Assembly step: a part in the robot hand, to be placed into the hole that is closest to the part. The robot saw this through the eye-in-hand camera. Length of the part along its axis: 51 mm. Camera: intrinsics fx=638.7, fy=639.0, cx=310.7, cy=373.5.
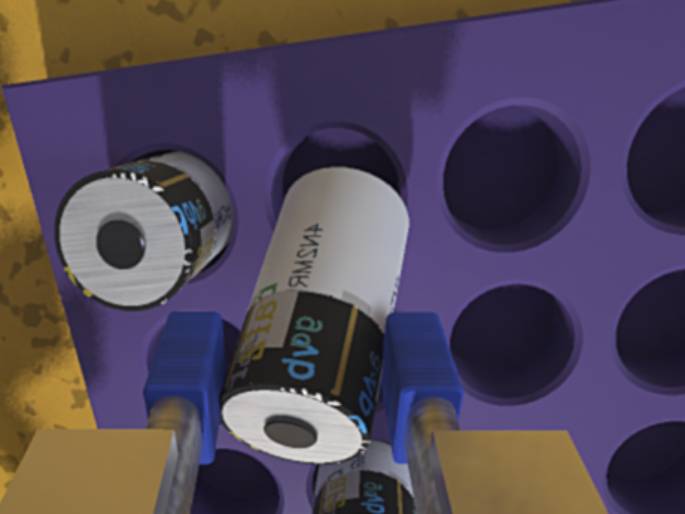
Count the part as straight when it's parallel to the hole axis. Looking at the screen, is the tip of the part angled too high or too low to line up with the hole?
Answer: Too high

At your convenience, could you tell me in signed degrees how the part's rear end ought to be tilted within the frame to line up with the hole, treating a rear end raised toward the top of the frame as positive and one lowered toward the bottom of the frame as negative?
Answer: +33°

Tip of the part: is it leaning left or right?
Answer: Right.

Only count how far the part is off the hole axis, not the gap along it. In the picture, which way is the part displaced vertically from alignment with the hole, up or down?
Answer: Down

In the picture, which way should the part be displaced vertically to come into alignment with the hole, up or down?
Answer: Up

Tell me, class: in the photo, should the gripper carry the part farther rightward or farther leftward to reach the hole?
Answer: It should carry it farther leftward.
